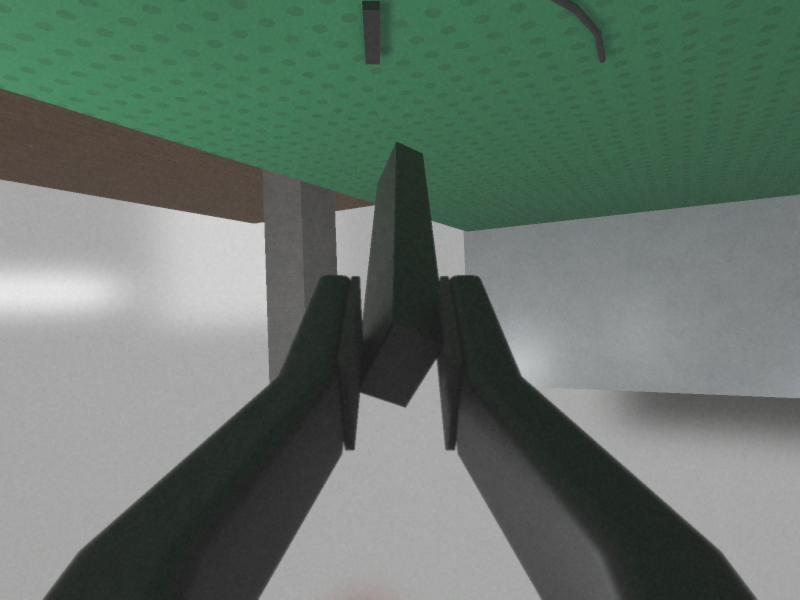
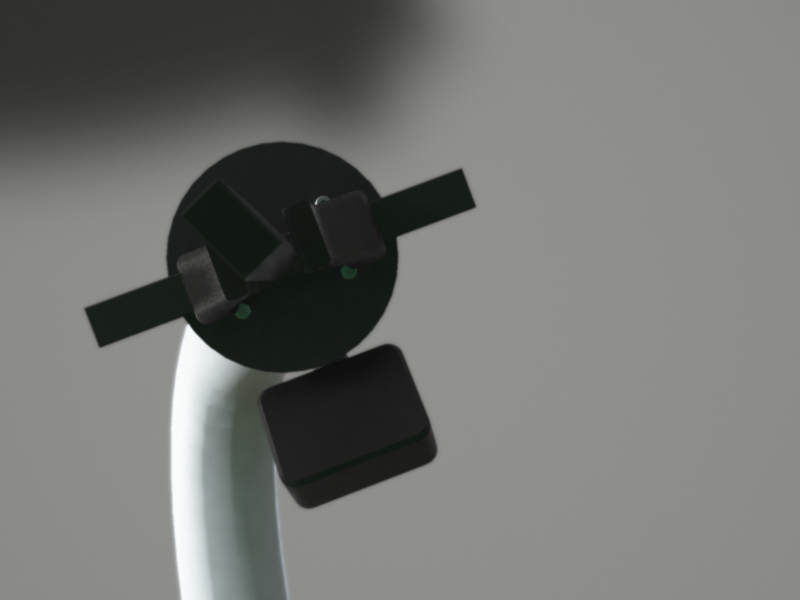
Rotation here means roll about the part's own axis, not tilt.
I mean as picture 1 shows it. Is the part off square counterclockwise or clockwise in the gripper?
Clockwise

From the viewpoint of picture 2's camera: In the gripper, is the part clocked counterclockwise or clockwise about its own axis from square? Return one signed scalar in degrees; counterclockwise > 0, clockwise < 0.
24
